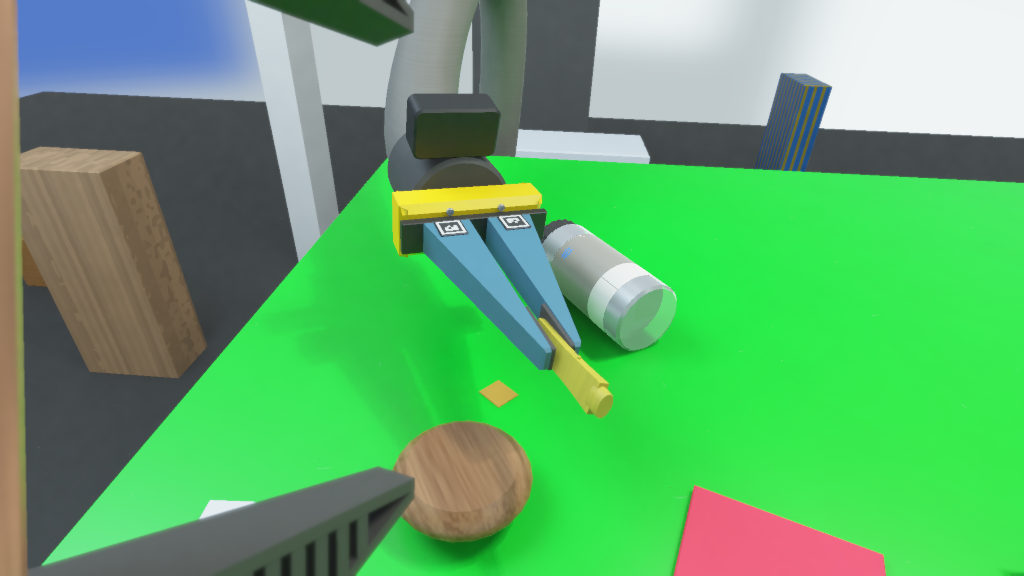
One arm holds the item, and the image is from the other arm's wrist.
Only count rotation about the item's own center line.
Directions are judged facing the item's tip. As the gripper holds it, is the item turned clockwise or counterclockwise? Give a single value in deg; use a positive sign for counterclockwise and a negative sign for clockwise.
-19

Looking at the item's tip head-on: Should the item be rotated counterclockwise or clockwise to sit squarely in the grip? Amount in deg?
19 degrees counterclockwise

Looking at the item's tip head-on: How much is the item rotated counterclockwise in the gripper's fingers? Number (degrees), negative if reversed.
-19
